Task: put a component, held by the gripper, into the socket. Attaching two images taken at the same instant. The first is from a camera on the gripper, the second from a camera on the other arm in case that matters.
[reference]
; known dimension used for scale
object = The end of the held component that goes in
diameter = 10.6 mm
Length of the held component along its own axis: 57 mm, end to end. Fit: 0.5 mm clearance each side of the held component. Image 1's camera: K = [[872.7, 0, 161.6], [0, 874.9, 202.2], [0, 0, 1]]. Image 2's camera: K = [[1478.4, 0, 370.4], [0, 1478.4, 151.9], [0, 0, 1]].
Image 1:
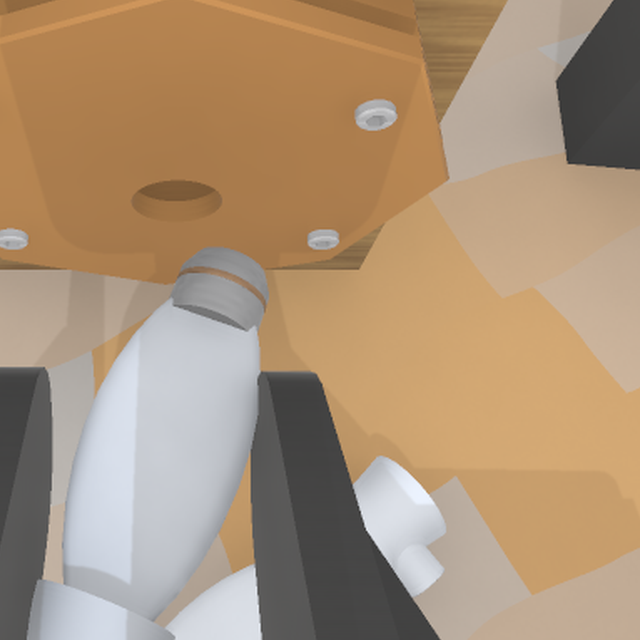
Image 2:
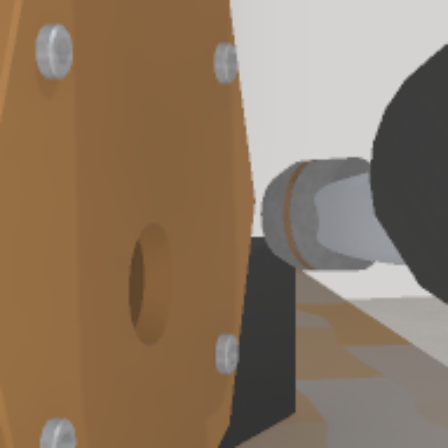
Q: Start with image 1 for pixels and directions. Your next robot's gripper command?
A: Tilt the component's rear end 20° to the right and 6° further from the camera, pivoting on its tip. Shift the component 6 mm to the left and 6 mm further from the camera. Then push it straight in.
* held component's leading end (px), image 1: (230, 267)
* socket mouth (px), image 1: (176, 202)
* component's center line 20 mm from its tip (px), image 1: (172, 427)
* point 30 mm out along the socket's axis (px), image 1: (180, 441)
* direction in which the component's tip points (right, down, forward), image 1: [0.34, -0.80, 0.50]
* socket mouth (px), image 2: (152, 283)
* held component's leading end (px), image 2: (287, 216)
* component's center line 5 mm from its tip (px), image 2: (329, 214)
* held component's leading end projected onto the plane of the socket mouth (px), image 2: (173, 214)
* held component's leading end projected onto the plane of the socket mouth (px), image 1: (226, 179)

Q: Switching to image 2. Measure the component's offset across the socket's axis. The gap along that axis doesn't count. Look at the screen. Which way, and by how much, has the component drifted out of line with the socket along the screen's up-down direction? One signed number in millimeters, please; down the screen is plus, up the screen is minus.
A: -7 mm
